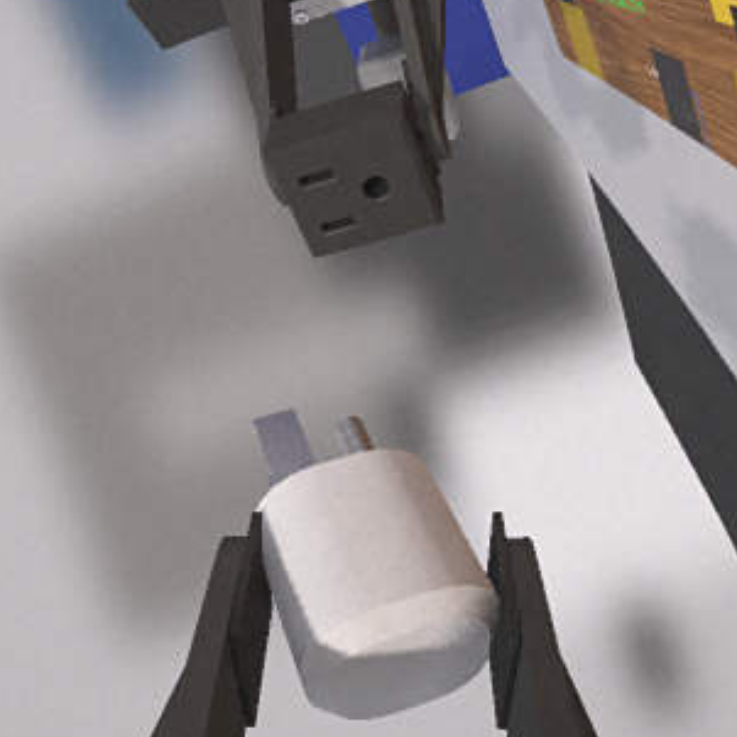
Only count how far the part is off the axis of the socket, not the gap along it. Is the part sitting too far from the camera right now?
Yes
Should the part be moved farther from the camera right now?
No
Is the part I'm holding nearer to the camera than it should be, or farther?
It's farther than it should be.
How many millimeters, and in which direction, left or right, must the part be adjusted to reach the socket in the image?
3.6 mm, right
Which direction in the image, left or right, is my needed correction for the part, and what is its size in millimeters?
Right, 3.6 mm
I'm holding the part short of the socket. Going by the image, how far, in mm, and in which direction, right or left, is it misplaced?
3.6 mm, left
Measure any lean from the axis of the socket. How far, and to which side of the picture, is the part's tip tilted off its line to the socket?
19° to the left
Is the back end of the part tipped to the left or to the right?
right
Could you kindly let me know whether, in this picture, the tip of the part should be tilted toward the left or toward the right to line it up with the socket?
The tip should be tilted toward the right.
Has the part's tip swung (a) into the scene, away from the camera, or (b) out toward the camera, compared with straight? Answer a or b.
a
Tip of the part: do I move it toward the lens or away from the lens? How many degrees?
Toward the lens, 8°
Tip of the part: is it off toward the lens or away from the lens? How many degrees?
Away from the lens, 8°
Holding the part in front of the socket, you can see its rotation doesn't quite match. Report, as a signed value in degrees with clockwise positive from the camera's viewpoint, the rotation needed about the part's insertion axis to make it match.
-16 degrees
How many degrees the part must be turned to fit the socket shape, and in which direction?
16° counterclockwise
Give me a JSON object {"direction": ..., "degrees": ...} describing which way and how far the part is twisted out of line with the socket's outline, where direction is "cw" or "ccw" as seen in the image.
{"direction": "cw", "degrees": 16}
